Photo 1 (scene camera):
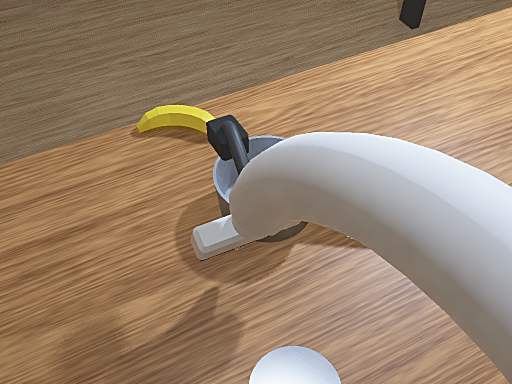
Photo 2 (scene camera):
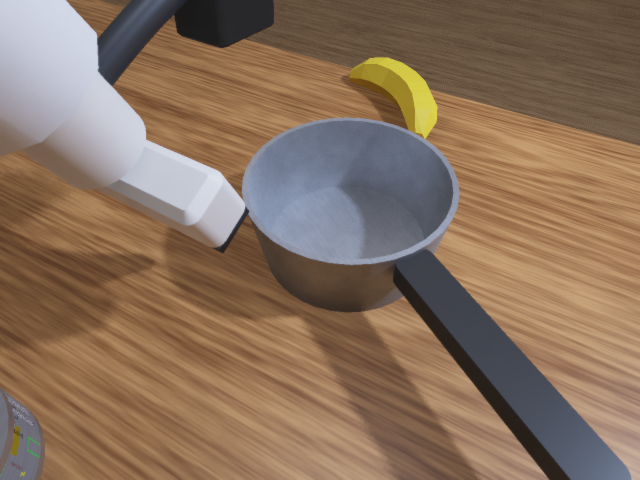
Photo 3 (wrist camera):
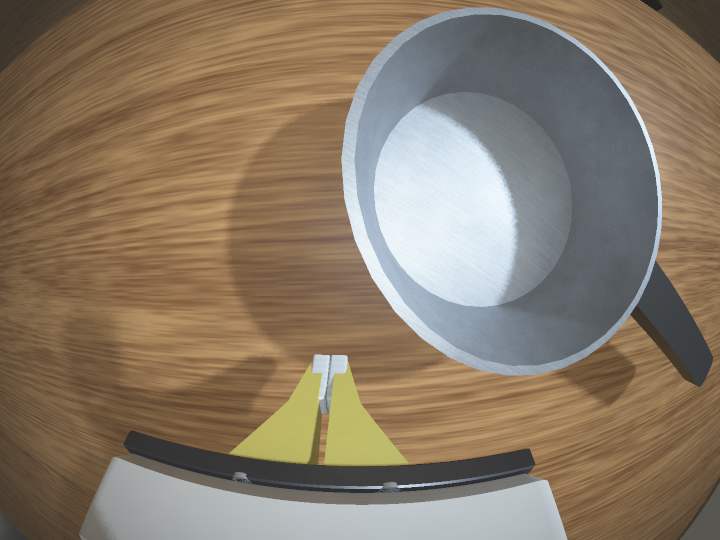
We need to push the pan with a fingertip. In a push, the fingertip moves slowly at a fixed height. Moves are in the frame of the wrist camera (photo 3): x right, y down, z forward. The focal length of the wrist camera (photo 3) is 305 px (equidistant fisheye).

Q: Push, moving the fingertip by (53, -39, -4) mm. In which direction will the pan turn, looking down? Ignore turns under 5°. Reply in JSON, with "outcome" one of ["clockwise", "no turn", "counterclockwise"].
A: {"outcome": "no turn"}

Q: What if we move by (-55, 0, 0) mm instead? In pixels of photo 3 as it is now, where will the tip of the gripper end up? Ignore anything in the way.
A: (195, 354)

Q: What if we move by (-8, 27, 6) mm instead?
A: (313, 421)
